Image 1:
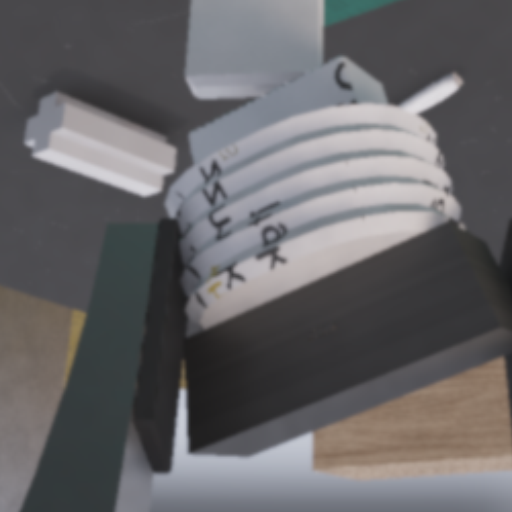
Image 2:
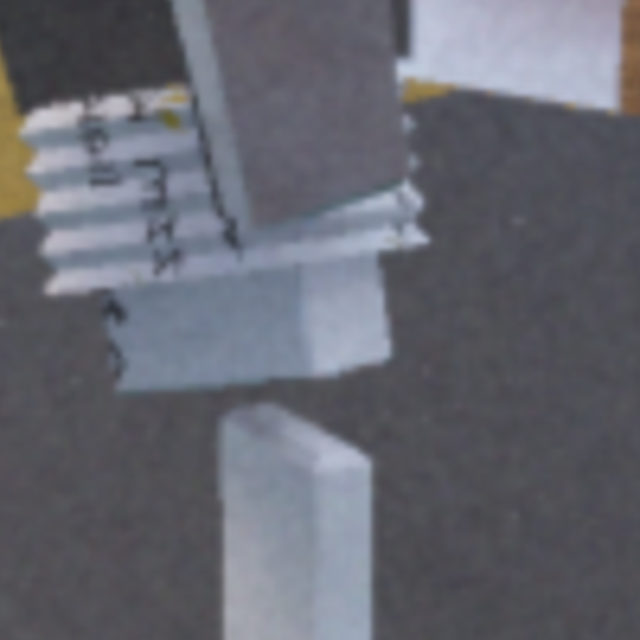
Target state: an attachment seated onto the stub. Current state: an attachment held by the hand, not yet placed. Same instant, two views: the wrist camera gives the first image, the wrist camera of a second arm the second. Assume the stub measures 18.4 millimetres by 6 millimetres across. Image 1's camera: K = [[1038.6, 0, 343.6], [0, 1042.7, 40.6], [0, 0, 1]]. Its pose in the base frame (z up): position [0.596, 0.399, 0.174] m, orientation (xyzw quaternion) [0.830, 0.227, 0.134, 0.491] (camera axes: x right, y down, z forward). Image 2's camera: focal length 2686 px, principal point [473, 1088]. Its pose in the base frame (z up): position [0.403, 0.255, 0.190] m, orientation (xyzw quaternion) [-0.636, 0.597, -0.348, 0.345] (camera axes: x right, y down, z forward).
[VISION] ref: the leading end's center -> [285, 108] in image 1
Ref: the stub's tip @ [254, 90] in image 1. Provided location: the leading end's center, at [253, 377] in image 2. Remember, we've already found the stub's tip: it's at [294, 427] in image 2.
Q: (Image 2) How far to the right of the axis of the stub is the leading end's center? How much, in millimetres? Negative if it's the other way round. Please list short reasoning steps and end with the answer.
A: Leading end at [253, 377], stub at [294, 427]
Gap along the axis ≈ 3.8 mm
Pushed straight on, it lands at [253, 417]
Its miss has a component of 41.0 px to the left
Scale that way ≈ 10.54 px/mm
Offset = 41.0 / 10.54 = 3.9 mm
Final answer: -3.9
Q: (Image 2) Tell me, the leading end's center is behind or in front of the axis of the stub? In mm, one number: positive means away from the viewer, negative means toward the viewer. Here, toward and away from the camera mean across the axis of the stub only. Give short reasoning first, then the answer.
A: Image 2: leading end at [253, 377], stub at [294, 427]
Image 1: leading end at [285, 108], stub at [254, 90]
Let g be the gap along the axis, d the offset away from image 2's camera, and s the offset to the right in image 2
s ≈ -3.9 mm
In image 2 it looks 4.6 mm out along the axis: 0.95 g + 0.3 d = 4.6
In image 1 it looks 4.3 mm across the axis (right is positive): 0.95 d - 0.32 s = 4.3
Solving: g = 3.8 mm, d = 3.2 mm
Final answer: 3.2
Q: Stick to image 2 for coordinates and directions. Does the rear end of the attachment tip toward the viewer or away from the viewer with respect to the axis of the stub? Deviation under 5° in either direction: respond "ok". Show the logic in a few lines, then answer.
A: If it were straight, the attachment would be seen about 73° from end-on
It's seen about 86° from end-on
Its rear end leans 86 - 73 = 13° away from the viewer, so its leading end points toward the viewer
Final answer: Away
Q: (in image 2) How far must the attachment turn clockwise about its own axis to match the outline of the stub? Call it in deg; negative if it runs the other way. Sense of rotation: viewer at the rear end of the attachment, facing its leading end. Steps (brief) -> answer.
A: Across its leading end, its midline runs from [156, 385] to [356, 369]
Matched to the stub, that would run from [195, 378] to [315, 377]
So it's rolled about 23° anticlockwise
Final answer: 23
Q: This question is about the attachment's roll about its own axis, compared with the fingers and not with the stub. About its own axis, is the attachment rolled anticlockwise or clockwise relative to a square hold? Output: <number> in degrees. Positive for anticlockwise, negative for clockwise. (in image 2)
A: 28
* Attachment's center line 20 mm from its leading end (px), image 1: [322, 246]
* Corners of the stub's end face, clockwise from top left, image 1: [194, 87], [310, 82], [313, 94], [200, 98]
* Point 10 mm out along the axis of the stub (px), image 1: [251, 158]
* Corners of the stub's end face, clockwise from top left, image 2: [237, 407], [270, 402], [354, 449], [320, 455]
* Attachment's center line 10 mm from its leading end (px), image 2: [237, 268]
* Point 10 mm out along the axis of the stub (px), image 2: [294, 322]
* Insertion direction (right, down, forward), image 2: [-0.03, 0.85, 0.52]
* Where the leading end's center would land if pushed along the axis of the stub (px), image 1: [286, 83]
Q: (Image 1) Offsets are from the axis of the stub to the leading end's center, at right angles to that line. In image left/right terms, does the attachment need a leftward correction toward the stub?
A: Yes
